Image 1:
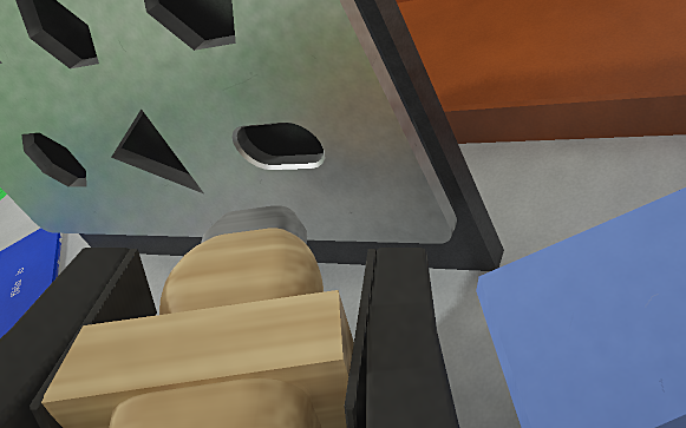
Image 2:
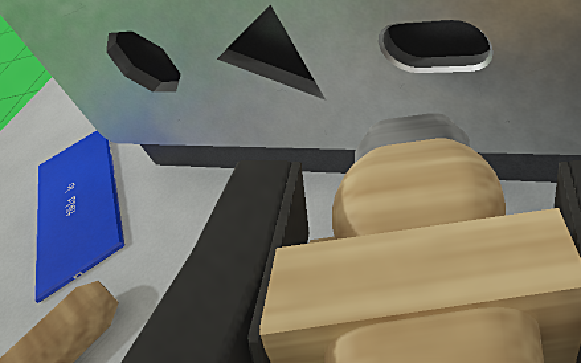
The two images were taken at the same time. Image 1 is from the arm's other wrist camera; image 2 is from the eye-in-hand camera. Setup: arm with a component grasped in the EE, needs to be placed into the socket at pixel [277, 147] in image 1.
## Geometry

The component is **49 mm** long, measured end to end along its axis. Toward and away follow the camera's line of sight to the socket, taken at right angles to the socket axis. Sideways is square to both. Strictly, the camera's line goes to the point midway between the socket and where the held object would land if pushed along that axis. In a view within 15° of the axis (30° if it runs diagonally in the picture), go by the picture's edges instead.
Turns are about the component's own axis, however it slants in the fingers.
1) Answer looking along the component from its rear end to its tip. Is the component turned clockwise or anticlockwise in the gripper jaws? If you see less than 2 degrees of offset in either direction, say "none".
anticlockwise
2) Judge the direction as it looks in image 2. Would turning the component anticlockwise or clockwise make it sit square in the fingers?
clockwise
